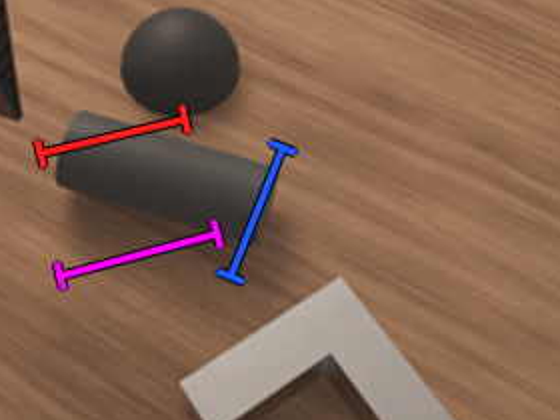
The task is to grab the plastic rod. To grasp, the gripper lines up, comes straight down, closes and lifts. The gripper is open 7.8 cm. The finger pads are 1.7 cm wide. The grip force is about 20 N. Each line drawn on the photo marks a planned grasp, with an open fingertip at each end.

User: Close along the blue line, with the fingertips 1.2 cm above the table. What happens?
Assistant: It's held firmly, and lifts cleanly.
